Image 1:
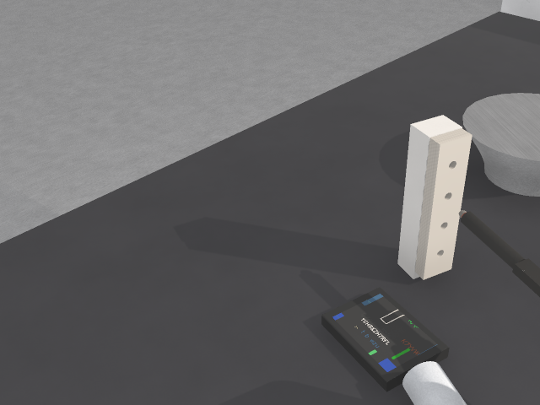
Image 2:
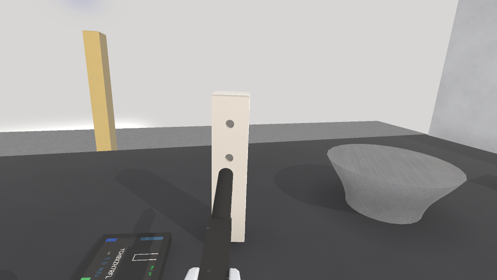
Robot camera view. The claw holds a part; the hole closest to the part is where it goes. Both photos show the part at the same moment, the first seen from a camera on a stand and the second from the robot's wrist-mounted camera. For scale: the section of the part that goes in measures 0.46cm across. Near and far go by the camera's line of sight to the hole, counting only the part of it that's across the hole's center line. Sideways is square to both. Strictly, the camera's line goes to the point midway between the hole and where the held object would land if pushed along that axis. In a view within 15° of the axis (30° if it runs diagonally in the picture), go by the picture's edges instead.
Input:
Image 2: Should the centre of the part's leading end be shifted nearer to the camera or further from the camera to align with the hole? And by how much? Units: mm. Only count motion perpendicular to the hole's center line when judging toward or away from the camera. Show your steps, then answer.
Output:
Image 2: tip at (226, 170), hole at (229, 157)
Image 1: tip at (460, 212), hole at (448, 196)
Let g be the gap along the axis, d the offset away from image 2's camera, and s the offset to the right in image 2
s ≈ -0.3 mm
In image 2 it looks 7.5 mm out along the axis: 0.34 g + 0.94 d = 7.5
In image 1 it looks 11.3 mm out along the axis: 0.79 g + 0.36 d + 0.5 s = 11.3
Solving: g = 13.0 mm, d = 3.3 mm
Answer: 3.3 mm nearer
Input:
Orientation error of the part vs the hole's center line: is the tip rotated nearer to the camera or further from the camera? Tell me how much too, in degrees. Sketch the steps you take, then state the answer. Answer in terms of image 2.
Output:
If it were straight, the part would be seen about 22° from end-on
It's seen about 28° from end-on
Its tail end leans 28 - 22 = 6° further from the camera, so its tip points nearer to the camera
Answer: 6° nearer
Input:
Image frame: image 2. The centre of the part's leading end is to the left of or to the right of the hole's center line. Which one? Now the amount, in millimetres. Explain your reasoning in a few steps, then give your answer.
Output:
Tip at (226, 170), hole at (229, 157)
Gap along the axis ≈ 13.0 mm
Pushed straight in, it lands at (227, 162)
Its miss has a component of 0.5 px to the left
Scale that way ≈ 1.59 px/mm
Offset = 0.5 / 1.59 = 0.3 mm
Answer: 0.3 mm left
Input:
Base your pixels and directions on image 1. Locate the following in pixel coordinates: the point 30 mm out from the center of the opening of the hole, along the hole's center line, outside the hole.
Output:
(482, 222)
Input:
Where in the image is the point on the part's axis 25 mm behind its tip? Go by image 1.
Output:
(490, 238)
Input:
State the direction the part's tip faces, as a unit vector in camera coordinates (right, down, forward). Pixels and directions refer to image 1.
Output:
[-0.45, -0.57, 0.69]
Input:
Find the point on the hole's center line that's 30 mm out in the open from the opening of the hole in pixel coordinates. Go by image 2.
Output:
(225, 177)
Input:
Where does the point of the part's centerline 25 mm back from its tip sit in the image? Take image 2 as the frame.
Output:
(223, 194)
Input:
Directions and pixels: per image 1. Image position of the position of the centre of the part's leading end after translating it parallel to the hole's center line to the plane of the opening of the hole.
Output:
(446, 201)
